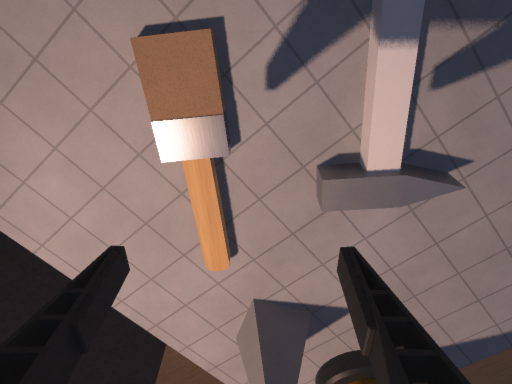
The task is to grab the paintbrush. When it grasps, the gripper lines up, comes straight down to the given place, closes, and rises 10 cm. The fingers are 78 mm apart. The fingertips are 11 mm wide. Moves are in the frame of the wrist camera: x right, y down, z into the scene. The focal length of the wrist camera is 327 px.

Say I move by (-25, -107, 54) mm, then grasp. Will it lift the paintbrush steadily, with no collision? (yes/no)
yes

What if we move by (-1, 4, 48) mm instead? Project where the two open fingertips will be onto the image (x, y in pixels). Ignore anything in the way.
(162, 247) and (313, 247)

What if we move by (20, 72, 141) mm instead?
(221, 312) and (318, 313)

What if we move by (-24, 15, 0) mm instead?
(63, 298) and (272, 299)

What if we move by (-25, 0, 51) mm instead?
(118, 238) and (266, 238)
